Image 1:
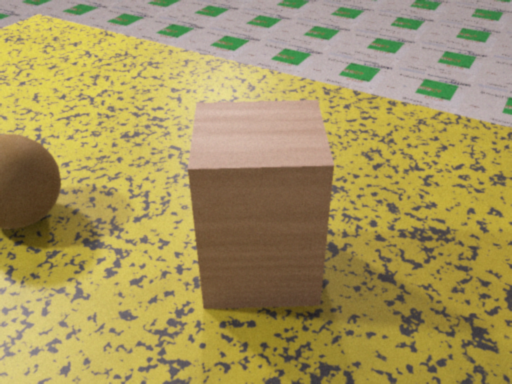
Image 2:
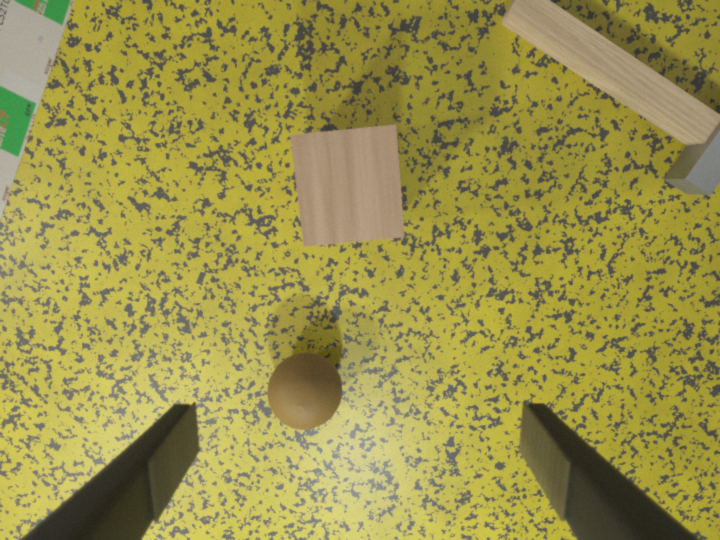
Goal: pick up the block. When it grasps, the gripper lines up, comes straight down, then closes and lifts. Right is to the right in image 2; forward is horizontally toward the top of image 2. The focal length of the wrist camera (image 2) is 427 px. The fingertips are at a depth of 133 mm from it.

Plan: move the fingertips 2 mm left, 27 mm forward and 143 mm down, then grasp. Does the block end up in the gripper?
No

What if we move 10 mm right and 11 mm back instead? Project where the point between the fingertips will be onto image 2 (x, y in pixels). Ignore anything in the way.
(391, 458)

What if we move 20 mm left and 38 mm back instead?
(299, 531)
